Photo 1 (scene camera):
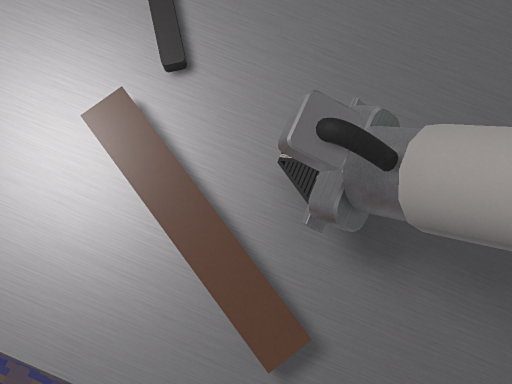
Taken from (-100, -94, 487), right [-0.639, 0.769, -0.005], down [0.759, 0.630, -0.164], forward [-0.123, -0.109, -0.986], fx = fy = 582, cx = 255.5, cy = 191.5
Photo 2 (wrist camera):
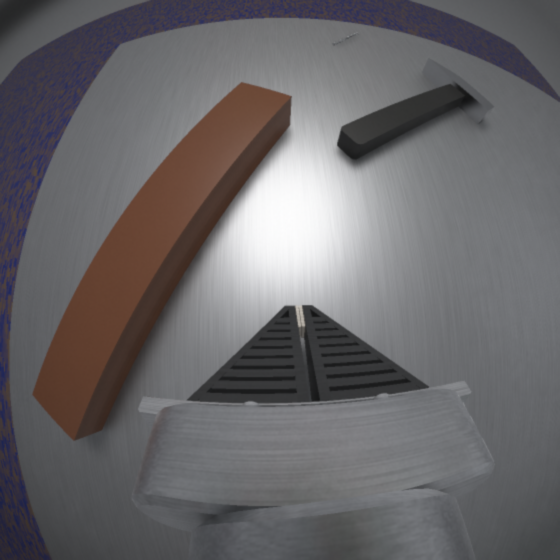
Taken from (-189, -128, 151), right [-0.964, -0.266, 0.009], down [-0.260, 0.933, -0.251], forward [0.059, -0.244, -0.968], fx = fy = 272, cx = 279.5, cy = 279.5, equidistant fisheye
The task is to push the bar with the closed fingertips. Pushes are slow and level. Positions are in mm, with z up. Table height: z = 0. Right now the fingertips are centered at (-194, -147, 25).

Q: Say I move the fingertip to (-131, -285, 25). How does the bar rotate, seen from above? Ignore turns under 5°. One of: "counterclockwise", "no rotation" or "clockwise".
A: counterclockwise

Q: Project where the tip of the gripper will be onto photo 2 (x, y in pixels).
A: (258, 96)

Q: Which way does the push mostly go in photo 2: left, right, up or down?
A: up

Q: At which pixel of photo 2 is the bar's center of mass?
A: (157, 237)
